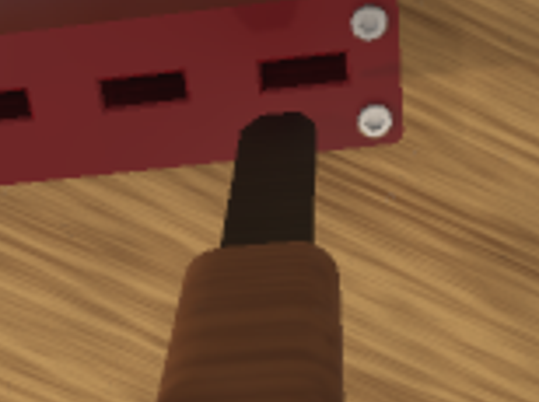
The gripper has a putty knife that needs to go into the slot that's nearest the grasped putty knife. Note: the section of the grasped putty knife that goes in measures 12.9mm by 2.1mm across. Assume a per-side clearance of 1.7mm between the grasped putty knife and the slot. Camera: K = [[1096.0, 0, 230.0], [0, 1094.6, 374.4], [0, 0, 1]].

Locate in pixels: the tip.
(280, 115)
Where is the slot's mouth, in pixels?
(304, 72)
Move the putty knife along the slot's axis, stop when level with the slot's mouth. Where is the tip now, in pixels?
(279, 86)
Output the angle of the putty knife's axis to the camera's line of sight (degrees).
20 deg
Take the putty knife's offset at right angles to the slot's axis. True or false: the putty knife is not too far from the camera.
False
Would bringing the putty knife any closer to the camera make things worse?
No
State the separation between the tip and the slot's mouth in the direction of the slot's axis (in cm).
1.7 cm
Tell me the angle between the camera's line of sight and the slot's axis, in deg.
17 deg
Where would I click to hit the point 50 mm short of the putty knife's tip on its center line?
(267, 241)
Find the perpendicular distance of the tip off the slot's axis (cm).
0.5 cm
